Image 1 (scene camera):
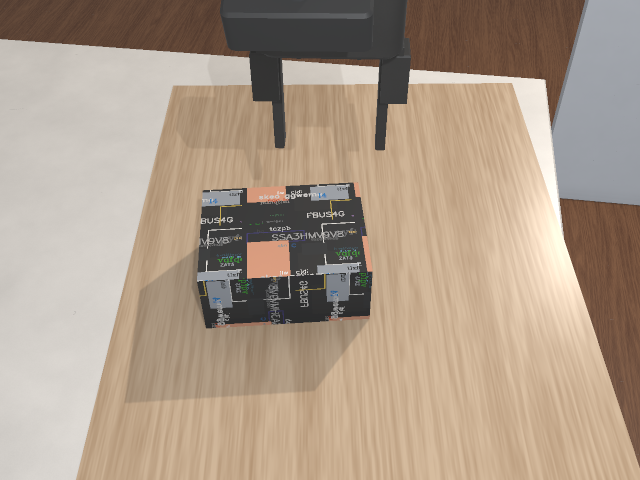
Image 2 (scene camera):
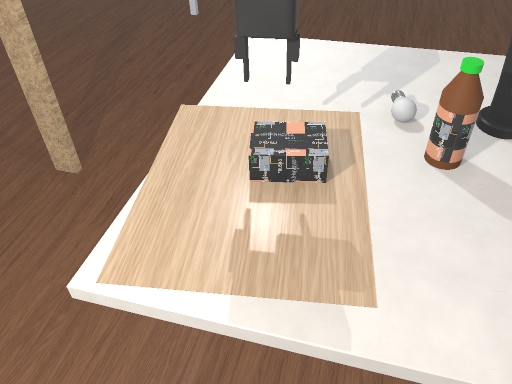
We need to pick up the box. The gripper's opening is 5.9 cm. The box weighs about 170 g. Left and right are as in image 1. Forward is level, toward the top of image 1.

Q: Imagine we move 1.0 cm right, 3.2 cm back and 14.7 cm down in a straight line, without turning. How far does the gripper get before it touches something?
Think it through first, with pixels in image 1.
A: Path of the gripper's tip: (330, 143) to (342, 321)
Height above the table: 14.8 cm to 0.1 cm
After 9.7 cm, a finger hits the box at (297, 256).
Answer: About 9.7 cm
